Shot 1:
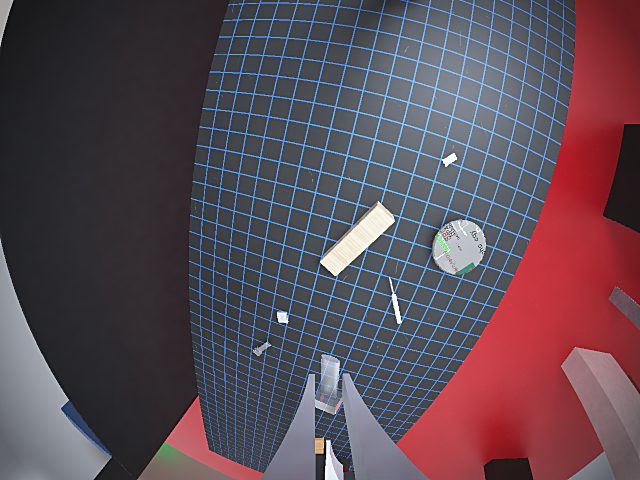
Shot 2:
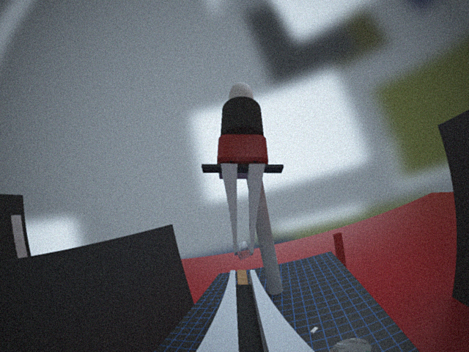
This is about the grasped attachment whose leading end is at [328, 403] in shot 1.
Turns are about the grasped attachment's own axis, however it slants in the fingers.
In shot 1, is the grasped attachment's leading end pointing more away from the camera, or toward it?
Away
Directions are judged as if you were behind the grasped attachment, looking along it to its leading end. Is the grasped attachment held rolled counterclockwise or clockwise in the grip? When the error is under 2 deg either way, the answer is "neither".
Clockwise
